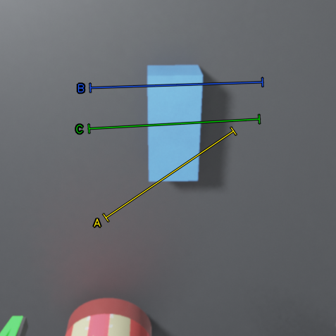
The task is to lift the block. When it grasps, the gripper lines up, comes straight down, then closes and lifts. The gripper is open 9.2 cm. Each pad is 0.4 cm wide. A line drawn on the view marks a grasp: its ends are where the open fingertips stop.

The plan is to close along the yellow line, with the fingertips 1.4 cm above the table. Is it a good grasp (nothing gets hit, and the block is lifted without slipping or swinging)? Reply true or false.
false
